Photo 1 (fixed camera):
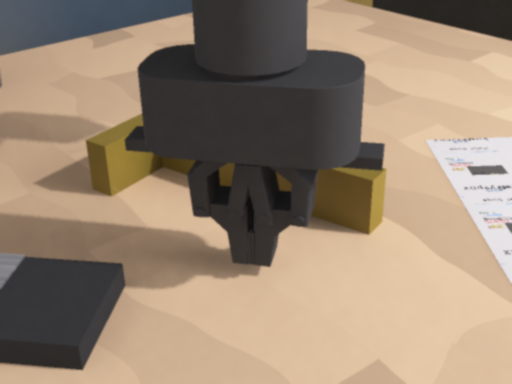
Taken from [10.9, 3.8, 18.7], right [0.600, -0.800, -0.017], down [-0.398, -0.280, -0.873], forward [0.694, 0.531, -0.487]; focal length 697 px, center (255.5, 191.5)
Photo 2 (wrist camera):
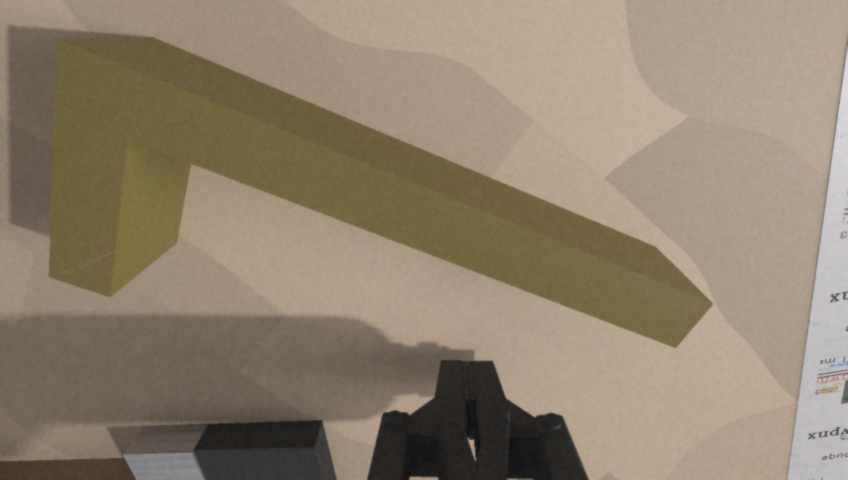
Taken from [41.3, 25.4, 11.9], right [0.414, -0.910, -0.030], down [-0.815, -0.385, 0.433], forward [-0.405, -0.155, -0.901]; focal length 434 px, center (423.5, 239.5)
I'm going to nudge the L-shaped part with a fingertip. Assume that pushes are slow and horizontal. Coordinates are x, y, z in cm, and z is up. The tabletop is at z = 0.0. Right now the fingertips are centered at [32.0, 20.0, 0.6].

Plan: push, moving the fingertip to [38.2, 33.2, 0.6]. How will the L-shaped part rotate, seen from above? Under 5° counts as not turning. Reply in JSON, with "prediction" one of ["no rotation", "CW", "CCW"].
{"prediction": "CW"}

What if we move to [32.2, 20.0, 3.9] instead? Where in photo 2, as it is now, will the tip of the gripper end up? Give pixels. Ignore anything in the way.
[477, 461]
